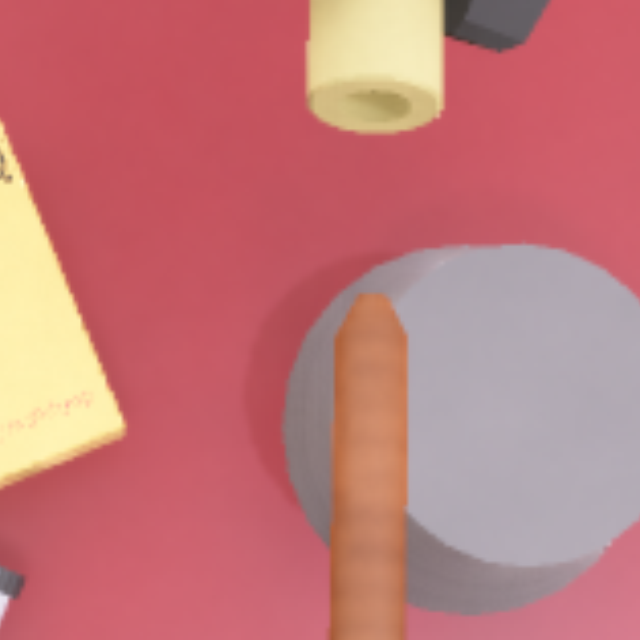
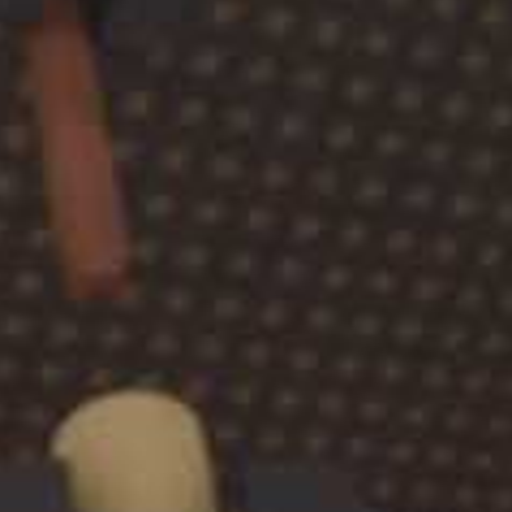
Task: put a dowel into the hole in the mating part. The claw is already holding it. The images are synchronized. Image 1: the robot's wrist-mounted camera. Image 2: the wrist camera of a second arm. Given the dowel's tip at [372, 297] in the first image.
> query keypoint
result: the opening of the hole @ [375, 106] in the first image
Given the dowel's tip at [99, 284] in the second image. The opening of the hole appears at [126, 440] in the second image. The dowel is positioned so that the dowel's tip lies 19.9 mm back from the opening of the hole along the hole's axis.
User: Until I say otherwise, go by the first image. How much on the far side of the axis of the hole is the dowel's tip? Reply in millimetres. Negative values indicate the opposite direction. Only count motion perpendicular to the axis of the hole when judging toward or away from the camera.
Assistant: 0.0
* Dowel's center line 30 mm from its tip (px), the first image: [367, 613]
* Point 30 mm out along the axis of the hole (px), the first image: [370, 400]
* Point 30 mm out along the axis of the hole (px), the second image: [86, 213]
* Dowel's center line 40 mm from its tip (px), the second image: [54, 34]
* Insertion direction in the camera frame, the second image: [0.13, 0.78, -0.62]
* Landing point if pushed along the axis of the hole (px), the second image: [126, 440]
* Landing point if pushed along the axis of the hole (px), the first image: [375, 106]
